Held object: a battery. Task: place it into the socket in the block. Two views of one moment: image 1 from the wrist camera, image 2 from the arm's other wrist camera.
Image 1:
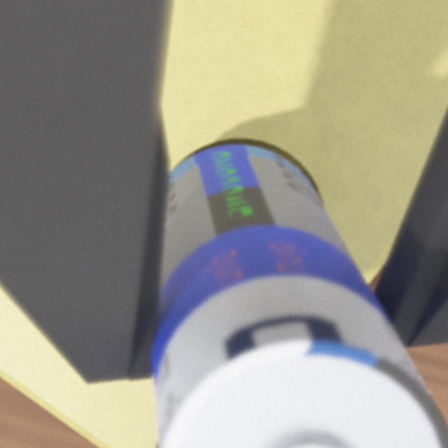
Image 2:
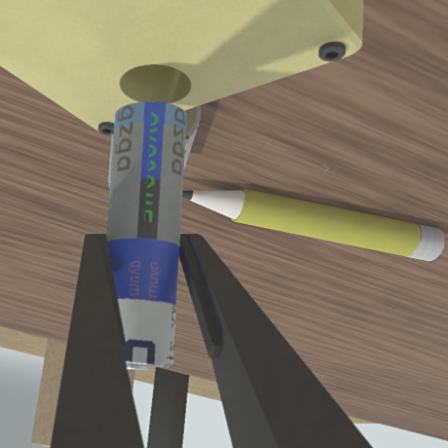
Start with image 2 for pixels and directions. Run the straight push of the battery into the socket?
No. Tilt the battery's rear end 3° to the left and 10° toward the viewer, pivoting on its leading end. Then push it straight in.
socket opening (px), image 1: (237, 224)
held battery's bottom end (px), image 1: (232, 230)
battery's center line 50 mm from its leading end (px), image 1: (282, 397)
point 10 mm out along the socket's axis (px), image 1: (234, 232)
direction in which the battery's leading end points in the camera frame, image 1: [0.13, -0.31, 0.94]
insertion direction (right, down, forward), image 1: [0.23, -0.15, 0.96]
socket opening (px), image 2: (154, 85)
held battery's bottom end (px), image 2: (150, 113)
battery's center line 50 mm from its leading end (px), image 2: (138, 304)
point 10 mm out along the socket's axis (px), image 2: (150, 118)
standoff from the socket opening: 8.6 mm
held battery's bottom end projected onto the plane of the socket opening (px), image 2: (154, 85)
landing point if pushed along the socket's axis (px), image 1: (235, 223)
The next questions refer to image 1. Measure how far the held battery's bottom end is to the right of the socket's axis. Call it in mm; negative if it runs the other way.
-0.2
